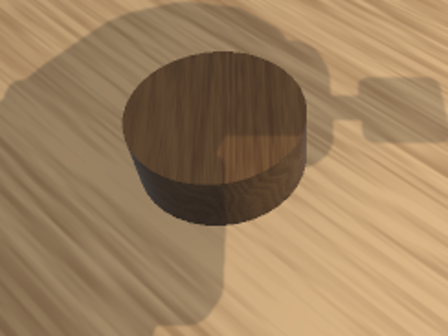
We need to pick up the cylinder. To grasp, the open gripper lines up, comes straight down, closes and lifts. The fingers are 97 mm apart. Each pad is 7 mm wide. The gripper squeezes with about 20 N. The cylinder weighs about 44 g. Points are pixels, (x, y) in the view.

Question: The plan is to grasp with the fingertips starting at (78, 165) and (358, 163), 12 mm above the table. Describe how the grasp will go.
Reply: It's held firmly, and lifts cleanly.
